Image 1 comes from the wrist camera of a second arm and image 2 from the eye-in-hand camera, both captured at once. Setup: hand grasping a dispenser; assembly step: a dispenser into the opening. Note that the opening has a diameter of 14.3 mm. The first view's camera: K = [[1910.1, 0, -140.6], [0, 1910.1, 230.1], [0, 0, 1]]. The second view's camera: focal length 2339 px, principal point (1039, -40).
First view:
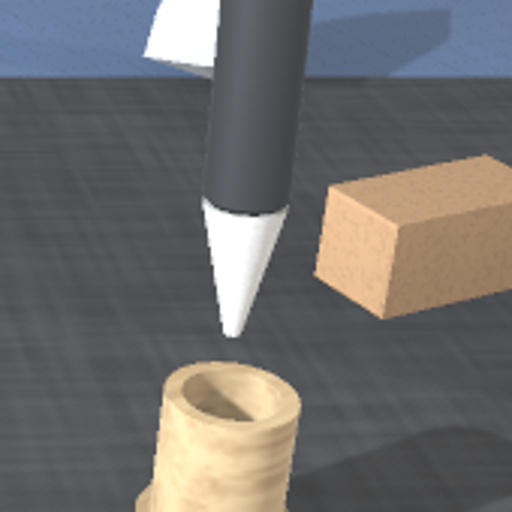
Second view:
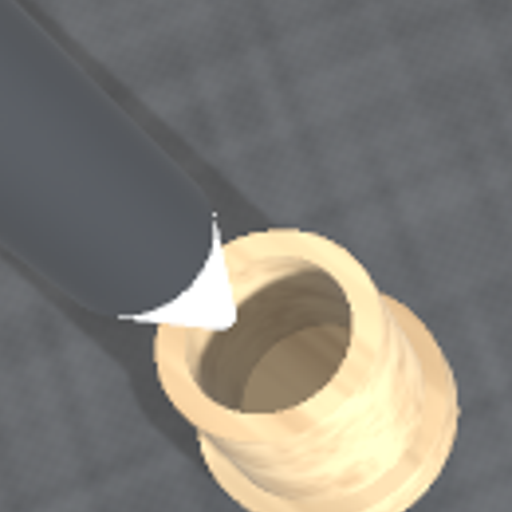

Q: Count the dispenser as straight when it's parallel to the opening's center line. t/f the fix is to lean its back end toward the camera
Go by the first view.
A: true
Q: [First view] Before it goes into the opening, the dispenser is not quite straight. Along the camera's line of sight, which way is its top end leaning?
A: Away from the camera
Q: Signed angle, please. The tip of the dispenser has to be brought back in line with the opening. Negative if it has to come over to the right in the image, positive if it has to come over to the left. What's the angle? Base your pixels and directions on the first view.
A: 2°
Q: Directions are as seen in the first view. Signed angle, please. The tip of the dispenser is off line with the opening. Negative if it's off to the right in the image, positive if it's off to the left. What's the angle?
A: -2°
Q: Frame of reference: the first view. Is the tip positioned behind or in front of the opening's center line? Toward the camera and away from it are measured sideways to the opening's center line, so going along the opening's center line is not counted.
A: behind
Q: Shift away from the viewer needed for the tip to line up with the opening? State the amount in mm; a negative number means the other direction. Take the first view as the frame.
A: -2
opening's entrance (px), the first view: (232, 395)
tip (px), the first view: (232, 333)
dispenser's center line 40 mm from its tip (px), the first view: (260, 60)
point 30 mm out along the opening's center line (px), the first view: (260, 202)
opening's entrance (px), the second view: (268, 333)
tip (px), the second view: (221, 316)
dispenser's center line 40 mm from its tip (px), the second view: (33, 151)
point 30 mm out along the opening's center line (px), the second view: (170, 210)
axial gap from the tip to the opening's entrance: 9 mm
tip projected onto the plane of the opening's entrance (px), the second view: (249, 349)
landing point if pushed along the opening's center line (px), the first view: (224, 388)
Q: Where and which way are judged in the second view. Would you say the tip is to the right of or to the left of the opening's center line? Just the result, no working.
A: left
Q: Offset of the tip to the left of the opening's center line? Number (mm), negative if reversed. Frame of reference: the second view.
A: 1
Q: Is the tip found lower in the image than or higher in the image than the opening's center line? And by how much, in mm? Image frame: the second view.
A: lower, 1 mm
